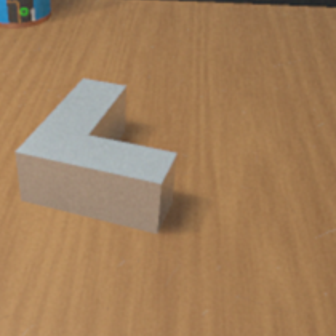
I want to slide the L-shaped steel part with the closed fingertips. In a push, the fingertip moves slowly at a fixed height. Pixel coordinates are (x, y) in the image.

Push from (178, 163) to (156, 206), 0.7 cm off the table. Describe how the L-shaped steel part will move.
It slides, and turns clockwise by about 35° (seen from above).
